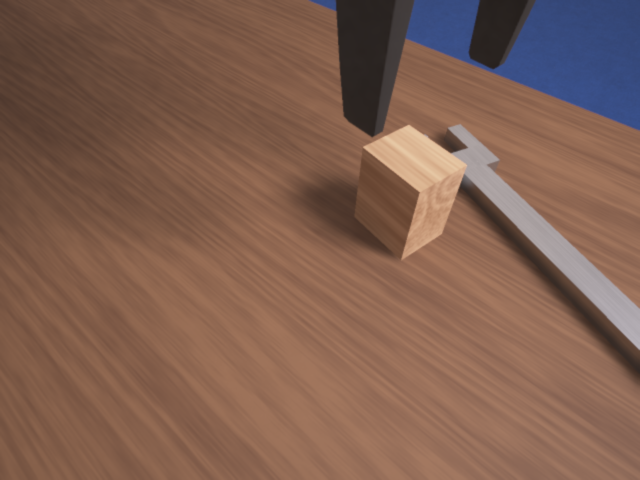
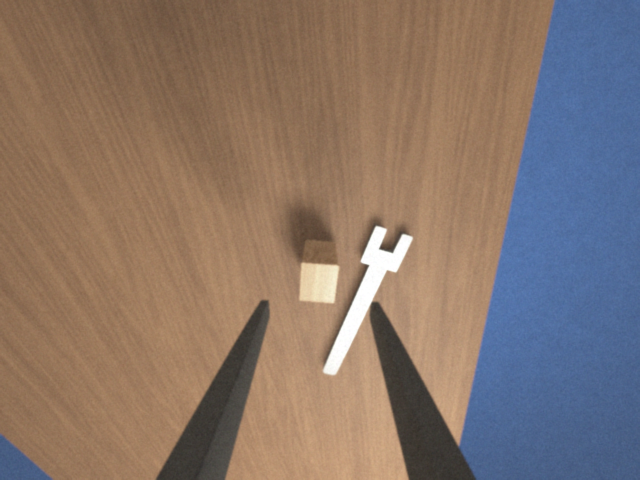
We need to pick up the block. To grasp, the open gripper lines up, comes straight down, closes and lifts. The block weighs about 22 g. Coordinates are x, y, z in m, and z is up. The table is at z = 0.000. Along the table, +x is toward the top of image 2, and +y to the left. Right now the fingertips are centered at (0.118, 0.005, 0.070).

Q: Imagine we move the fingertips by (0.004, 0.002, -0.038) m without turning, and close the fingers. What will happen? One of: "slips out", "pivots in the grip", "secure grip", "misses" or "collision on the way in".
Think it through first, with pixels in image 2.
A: Open fingertips: (276, 270) and (357, 271)
Their height above the table: 0.032 m
Way in: clear.
The fingers overlap it by 0.010 m from their tips.
Width at the pads: 0.027 m
Once gripped, the pads press on it head-on.
Weight: about 22 g
Center of mass: (318, 269), 0.005 m horizontally from the middle of where it's gripped
The pads can hold that.
Answer: secure grip

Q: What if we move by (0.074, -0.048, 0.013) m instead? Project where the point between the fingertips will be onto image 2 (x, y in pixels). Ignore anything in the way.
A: (427, 194)

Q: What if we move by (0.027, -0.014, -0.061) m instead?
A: (336, 232)

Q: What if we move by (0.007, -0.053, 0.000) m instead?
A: (405, 299)

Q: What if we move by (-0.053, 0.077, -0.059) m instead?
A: (240, 310)
